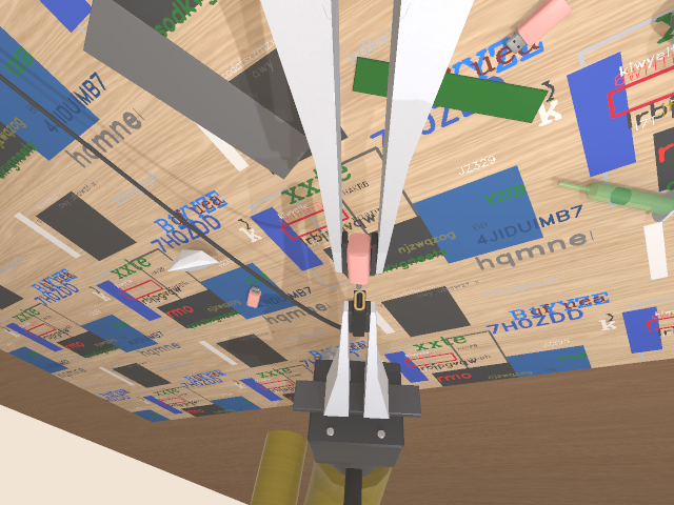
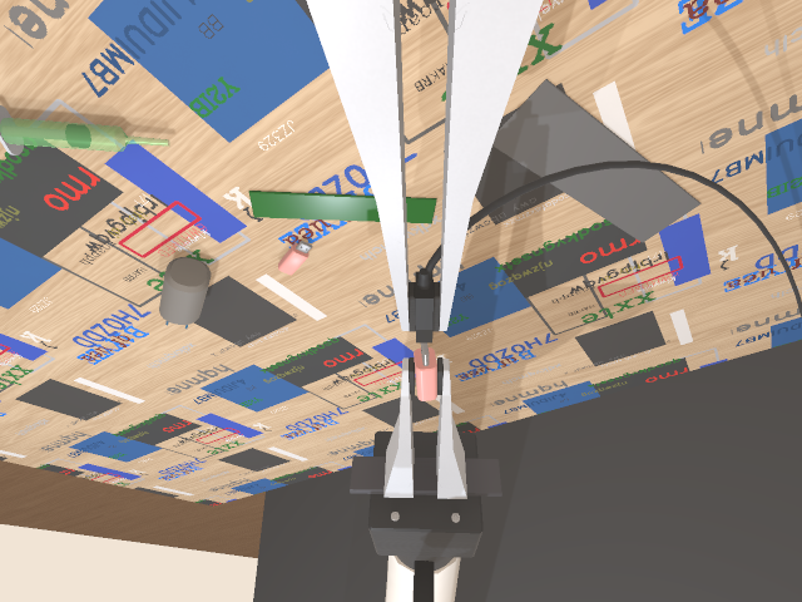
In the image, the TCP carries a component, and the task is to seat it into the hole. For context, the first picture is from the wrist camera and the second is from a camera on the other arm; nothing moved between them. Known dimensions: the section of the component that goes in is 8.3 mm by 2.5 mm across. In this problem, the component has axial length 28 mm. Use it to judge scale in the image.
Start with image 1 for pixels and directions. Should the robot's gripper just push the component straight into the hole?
No. Swing the component's tail end 5° away from the camera, pivoting on its tip. Twist it 7° counterclockwise, as seen from its tail end. Shift the component 2 mm toward the camera. Then slide it straight in.
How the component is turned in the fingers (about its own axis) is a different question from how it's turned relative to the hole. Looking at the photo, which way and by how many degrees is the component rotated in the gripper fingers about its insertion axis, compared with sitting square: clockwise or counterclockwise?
clockwise, 7°
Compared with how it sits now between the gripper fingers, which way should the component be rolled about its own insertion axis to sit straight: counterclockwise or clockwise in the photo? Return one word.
counterclockwise
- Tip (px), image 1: (359, 281)
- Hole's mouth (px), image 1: (359, 300)
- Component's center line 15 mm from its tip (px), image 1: (359, 263)
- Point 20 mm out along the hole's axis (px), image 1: (360, 274)
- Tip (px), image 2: (424, 346)
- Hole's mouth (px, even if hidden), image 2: (424, 330)
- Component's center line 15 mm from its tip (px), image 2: (425, 370)
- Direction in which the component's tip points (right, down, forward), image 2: [-0.06, -0.72, -0.69]
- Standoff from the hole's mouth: 12 mm
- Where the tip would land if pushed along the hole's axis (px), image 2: (424, 326)
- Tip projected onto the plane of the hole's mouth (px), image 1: (359, 297)
